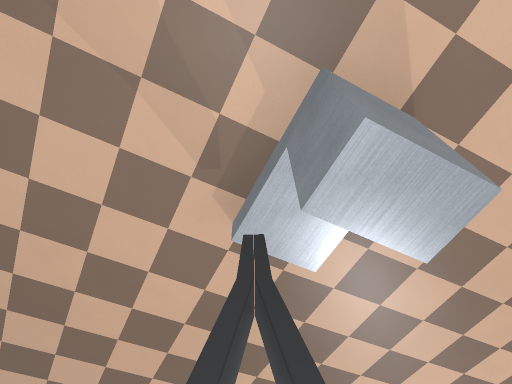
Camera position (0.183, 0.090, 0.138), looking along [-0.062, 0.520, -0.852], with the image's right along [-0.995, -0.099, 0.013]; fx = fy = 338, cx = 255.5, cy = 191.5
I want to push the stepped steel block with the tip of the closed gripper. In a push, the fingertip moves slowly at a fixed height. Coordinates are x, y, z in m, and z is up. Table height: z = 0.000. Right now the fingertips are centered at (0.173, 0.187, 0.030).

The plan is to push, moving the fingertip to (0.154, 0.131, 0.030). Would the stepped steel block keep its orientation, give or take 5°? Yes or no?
No

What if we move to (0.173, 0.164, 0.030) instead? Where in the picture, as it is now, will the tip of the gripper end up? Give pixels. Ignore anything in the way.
(259, 209)

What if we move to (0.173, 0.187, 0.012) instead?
(254, 228)
